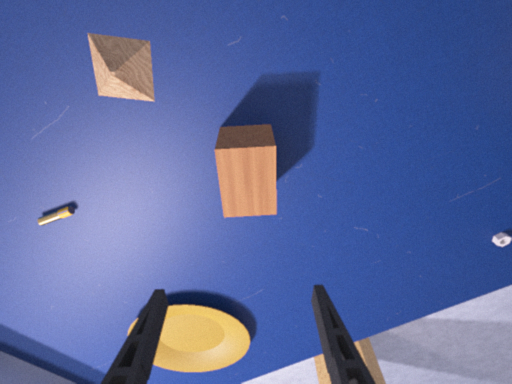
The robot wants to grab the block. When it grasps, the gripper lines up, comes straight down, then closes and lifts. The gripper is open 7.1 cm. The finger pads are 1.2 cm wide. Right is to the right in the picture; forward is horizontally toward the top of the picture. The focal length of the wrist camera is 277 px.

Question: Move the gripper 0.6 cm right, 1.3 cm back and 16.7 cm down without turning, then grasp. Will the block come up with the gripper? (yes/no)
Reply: yes

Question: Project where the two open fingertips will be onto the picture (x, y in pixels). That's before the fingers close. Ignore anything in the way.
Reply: [214, 164] and [284, 163]

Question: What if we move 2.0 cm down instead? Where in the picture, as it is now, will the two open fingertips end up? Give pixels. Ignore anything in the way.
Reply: [175, 265] and [304, 262]

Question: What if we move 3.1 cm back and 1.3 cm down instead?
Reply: [181, 312] and [302, 309]
